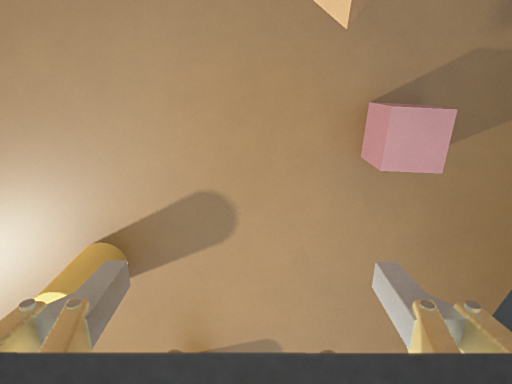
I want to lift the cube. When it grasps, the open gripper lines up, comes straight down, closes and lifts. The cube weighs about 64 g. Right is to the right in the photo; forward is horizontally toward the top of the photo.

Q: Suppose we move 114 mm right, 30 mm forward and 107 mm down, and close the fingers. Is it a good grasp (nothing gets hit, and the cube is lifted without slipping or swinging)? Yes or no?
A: Yes

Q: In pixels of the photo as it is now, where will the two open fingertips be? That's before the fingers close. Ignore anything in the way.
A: (339, 152) and (485, 154)

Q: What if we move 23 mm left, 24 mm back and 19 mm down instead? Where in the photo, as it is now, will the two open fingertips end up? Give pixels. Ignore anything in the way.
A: (101, 294) and (309, 294)

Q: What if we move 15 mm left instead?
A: (93, 274) and (339, 275)

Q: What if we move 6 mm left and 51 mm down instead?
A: (151, 224) and (332, 225)

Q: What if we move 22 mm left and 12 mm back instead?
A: (82, 297) and (321, 298)
